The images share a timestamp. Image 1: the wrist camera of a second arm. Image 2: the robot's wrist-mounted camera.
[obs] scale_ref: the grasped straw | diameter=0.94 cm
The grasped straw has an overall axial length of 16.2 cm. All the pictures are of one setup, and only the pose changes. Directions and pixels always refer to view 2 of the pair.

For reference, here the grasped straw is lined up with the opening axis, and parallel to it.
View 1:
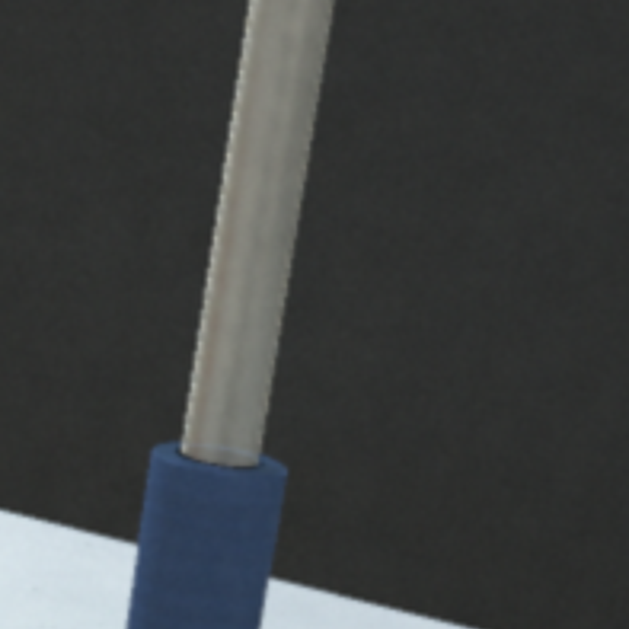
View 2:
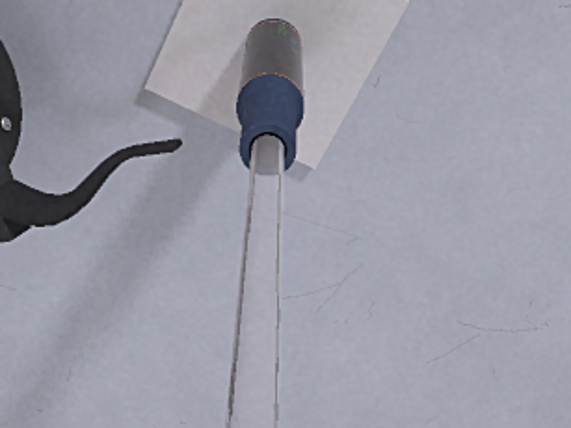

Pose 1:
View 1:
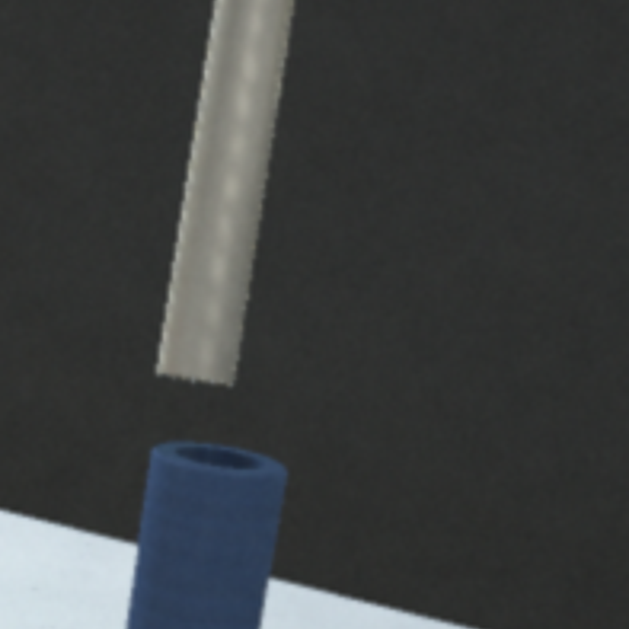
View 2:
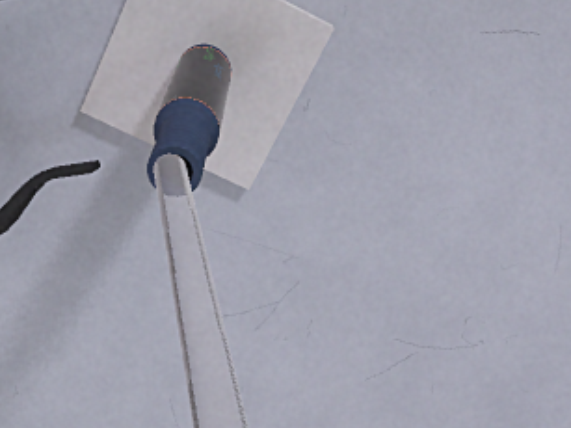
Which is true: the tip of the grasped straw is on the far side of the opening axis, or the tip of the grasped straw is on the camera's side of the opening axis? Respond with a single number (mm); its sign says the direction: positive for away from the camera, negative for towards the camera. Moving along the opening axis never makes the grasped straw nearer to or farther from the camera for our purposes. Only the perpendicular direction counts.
-4
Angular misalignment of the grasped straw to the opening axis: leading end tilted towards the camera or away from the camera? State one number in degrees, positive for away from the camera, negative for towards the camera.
4.0
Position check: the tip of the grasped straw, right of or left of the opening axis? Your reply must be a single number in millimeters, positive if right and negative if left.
-2
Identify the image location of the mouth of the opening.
[174, 171]
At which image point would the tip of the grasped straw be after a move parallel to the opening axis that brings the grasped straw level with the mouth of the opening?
[173, 157]

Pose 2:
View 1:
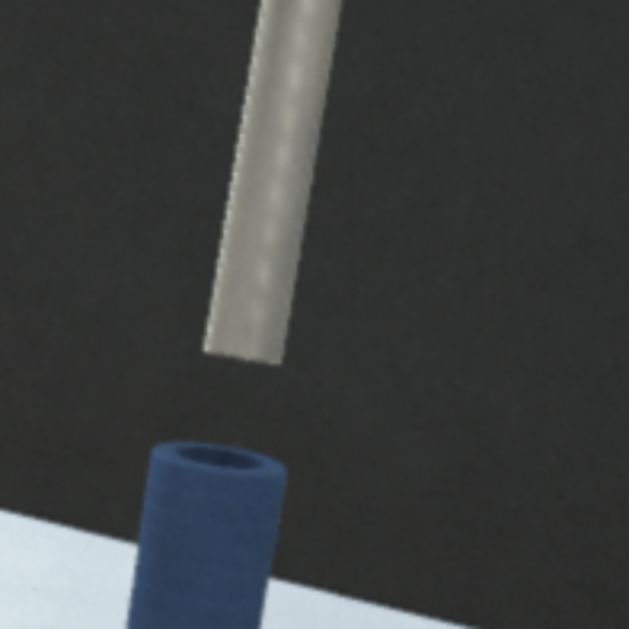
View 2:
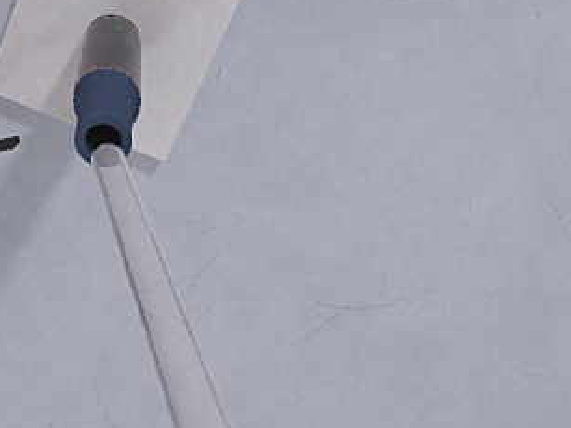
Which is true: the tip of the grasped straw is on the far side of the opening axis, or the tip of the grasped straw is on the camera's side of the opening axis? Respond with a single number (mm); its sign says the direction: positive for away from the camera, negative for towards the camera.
0
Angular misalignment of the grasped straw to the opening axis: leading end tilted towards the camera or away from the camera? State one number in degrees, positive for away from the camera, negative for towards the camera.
1.6
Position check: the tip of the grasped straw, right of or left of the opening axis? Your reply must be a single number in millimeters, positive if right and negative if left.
2
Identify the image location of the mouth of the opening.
[103, 141]
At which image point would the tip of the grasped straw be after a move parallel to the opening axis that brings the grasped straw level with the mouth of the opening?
[109, 143]

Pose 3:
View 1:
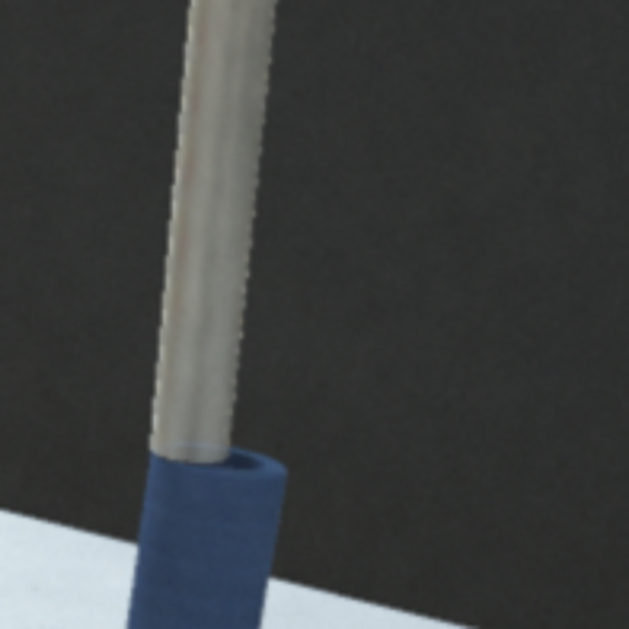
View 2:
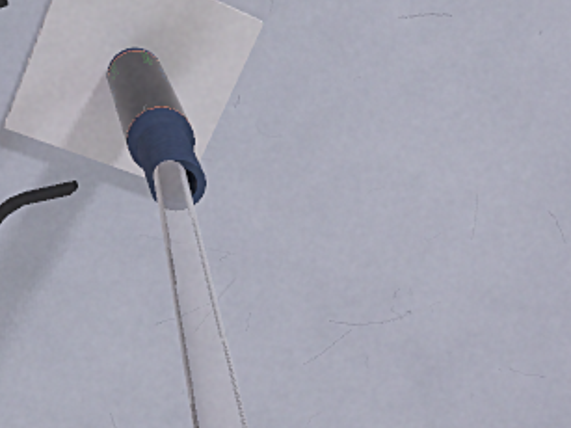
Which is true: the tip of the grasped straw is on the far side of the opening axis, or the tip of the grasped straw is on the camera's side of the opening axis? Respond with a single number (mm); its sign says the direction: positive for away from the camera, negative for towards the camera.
-4
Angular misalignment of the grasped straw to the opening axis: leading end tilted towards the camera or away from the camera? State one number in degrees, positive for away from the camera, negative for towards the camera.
3.8
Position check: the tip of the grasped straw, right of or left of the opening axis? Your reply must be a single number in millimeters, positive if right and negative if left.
-1
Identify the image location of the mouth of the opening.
[178, 185]
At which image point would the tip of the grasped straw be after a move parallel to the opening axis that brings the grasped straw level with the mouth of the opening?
[169, 174]

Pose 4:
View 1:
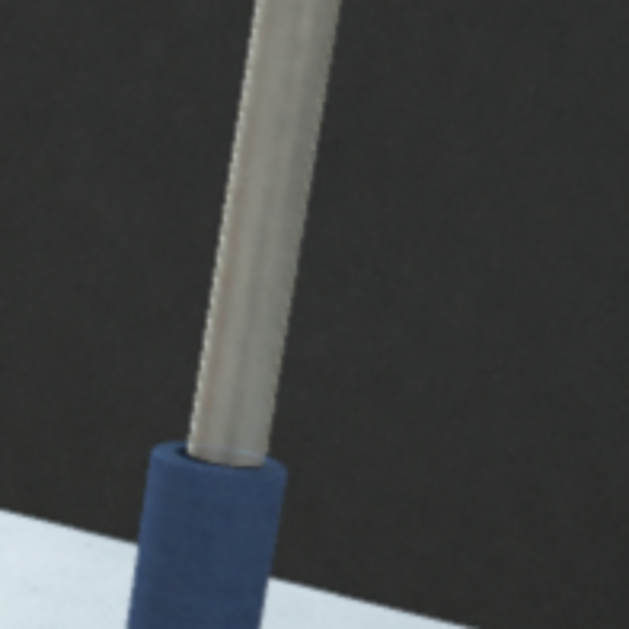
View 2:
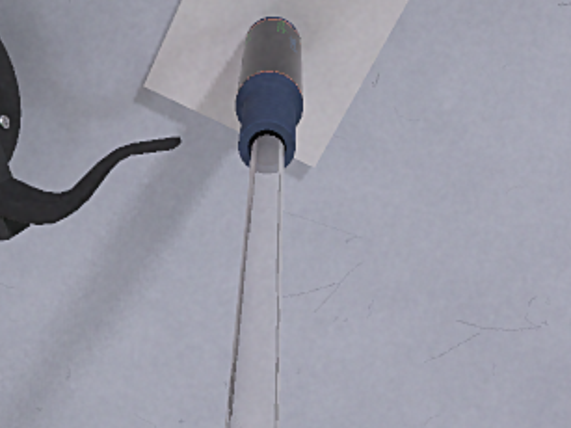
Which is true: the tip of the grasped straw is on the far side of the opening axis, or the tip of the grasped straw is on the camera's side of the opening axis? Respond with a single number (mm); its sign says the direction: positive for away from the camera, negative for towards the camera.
1
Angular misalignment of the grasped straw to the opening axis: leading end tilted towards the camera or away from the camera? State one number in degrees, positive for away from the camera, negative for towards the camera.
0.0
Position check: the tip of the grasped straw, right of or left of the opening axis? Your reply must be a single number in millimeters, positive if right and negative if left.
0
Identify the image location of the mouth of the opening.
[266, 147]
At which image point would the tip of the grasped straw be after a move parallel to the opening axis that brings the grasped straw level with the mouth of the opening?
[267, 150]
